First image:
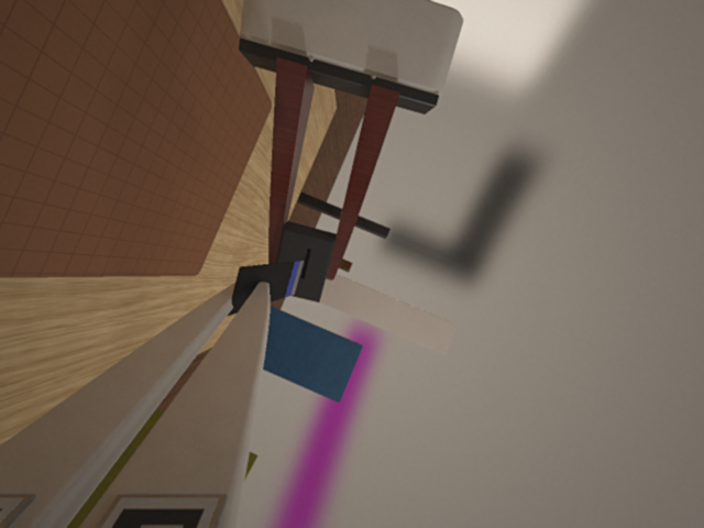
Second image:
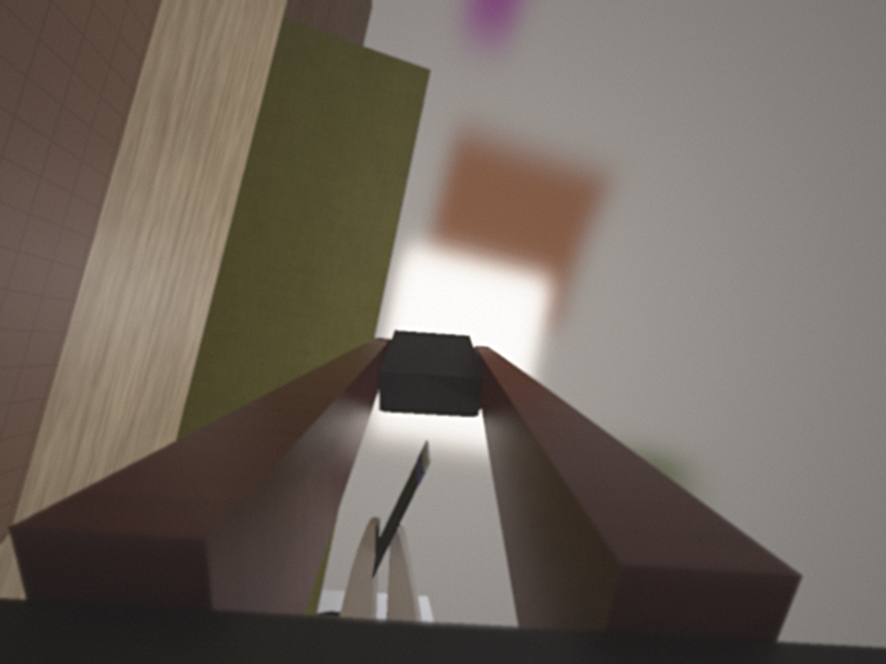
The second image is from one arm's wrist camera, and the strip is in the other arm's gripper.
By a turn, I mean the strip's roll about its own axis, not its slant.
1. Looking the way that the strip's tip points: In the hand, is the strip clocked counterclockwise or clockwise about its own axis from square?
Clockwise
